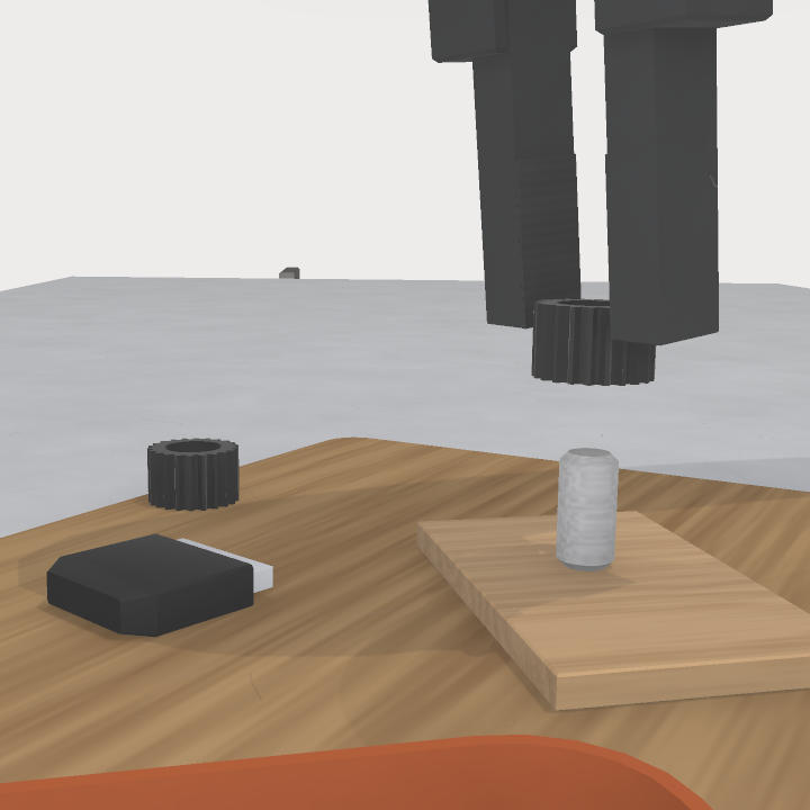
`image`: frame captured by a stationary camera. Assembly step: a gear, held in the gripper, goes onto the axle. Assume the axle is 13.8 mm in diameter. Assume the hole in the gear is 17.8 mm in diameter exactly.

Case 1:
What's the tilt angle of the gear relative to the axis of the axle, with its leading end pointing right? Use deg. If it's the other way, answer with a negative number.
0
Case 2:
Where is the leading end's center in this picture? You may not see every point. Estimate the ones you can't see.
x=592, y=377
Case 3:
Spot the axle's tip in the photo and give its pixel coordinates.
x=589, y=452
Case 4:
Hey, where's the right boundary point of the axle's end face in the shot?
x=610, y=453
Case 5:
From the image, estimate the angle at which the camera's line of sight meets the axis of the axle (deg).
78°
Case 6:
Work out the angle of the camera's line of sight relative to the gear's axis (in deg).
82°
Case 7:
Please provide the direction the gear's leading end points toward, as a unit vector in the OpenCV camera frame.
[-0.01, 0.99, 0.16]
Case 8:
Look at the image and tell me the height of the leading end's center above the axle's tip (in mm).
17.8 mm
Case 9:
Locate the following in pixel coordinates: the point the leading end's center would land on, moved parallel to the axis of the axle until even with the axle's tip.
x=589, y=452
